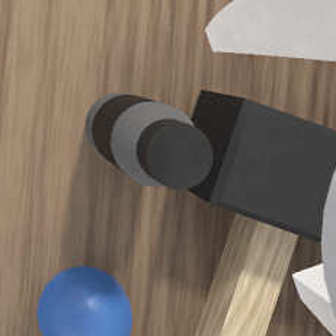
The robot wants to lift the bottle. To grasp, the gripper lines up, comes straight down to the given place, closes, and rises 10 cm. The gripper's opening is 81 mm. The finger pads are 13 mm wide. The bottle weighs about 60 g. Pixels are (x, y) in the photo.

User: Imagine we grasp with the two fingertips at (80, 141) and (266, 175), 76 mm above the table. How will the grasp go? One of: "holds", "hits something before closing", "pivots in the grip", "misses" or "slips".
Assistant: holds
